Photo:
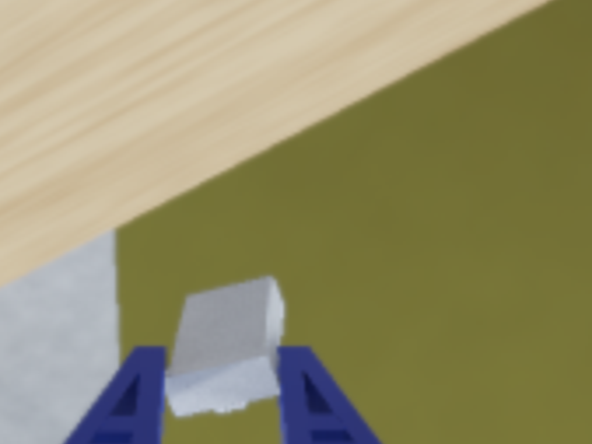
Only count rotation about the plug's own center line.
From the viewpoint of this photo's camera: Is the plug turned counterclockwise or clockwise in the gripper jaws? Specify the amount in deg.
Counterclockwise, 19 degrees

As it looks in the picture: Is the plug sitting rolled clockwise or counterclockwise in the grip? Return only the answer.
Counterclockwise

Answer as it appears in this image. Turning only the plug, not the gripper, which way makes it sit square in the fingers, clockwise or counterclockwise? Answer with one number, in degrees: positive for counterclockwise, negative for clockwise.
-19
